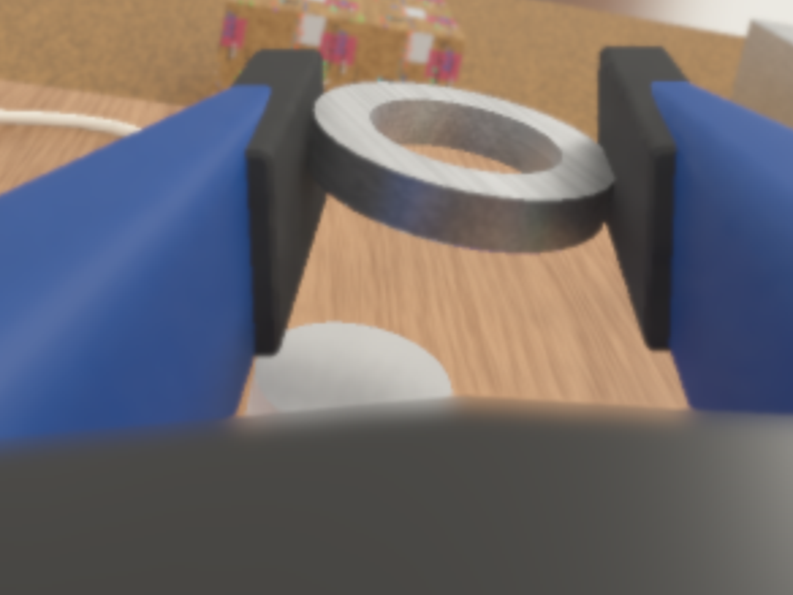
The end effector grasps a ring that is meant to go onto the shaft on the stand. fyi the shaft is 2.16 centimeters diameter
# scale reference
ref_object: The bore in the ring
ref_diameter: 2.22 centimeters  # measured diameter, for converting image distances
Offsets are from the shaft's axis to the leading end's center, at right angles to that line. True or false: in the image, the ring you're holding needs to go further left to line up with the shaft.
True
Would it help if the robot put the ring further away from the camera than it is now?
No
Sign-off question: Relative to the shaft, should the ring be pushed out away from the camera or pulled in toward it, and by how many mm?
In toward the camera, 7.5 mm
